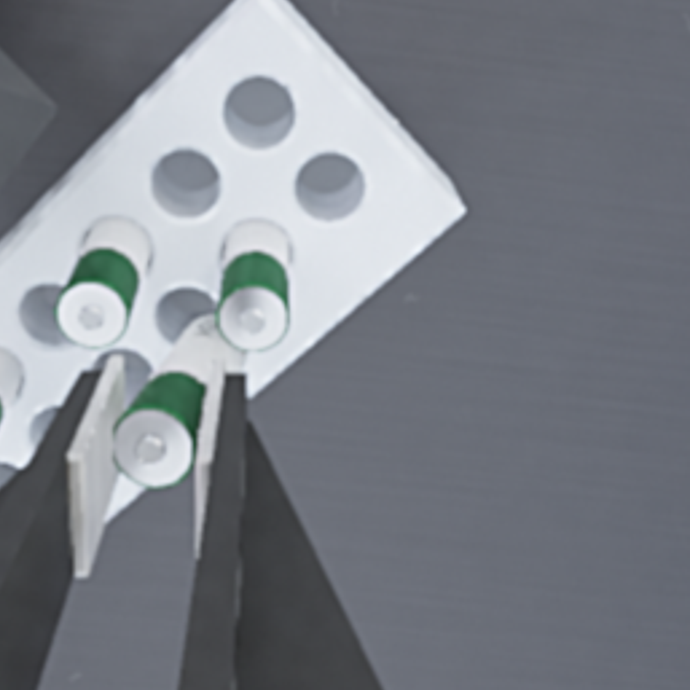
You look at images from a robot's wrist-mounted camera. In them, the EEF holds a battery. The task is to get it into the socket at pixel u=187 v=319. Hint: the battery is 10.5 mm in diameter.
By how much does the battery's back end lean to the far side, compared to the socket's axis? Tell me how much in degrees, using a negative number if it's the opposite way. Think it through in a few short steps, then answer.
Tip at (215,347)
30 mm back along its center line: (176,410)
If it were straight, that would be at (203,440)
The difference has a component of 23.4 px to the near side
At about 6.76 px/mm, that's 23.4 / 6.76 = 3.5 mm
Its back end leans asin(3.5 / 30) = 7° that way, so its tip points to the far side
=> -7
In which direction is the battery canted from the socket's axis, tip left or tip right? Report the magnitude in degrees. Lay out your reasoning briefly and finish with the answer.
Tip at (215,347)
30 mm back along its center line: (176,410)
If it were straight, that would be at (203,440)
The difference has a component of 32.2 px left
At about 7.68 px/mm, that's 32.2 / 7.68 = 4.2 mm
Its back end leans asin(4.2 / 30) = 8° that way, so its tip points right
=> Right, 8 deg
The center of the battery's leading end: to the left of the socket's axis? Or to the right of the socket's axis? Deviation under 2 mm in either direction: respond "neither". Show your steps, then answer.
Tip at (215,347), socket at (187,319)
Gap along the axis ≈ 14.8 mm
Pushed straight in, it lands at (220,311)
Its miss has a component of 31.2 px right
Scale that way ≈ 6.02 px/mm
Offset = 31.2 / 6.02 = 5.2 mm
=> Right
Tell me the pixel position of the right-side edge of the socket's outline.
(221,325)
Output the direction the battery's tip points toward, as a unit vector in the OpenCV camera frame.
[0.13, -0.32, 0.94]
